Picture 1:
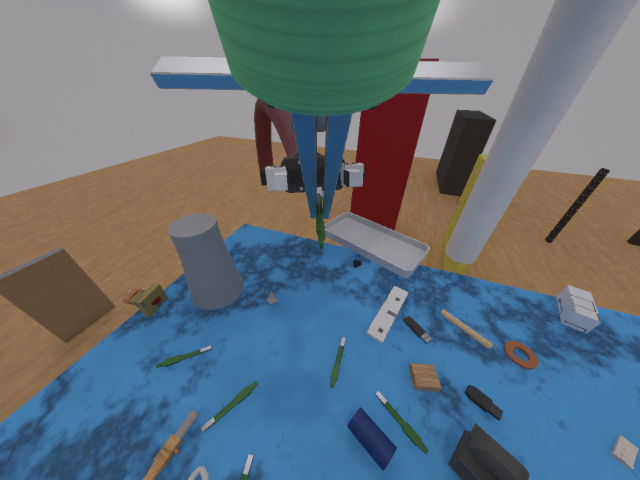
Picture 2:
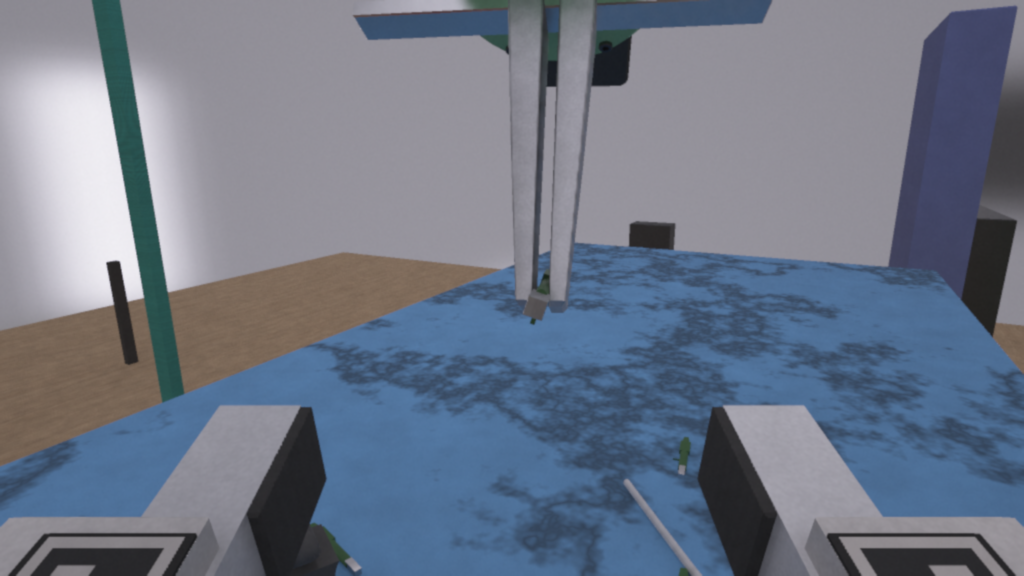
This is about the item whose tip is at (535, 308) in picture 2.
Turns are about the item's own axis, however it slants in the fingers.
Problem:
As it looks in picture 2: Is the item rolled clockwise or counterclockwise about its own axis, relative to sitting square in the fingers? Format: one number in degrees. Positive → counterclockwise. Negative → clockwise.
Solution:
-18

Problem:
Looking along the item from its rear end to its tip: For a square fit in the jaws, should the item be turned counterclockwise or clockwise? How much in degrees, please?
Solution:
clockwise, 18°
